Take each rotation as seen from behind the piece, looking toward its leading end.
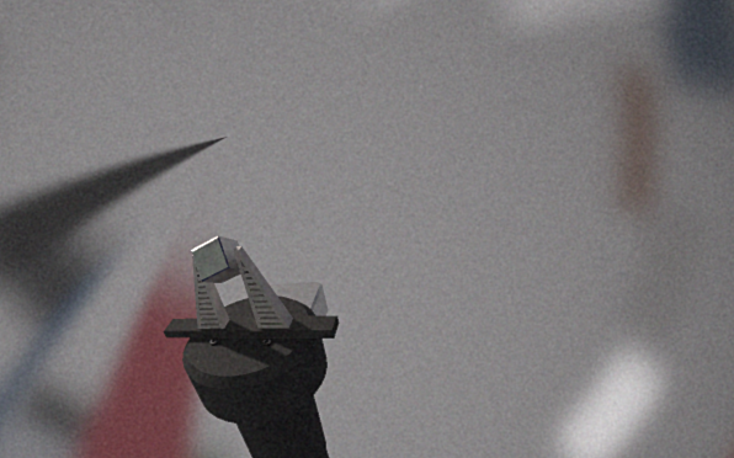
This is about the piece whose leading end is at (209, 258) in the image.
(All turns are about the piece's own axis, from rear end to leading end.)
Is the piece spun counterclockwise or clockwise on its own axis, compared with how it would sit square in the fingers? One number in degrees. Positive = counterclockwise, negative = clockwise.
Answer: -19
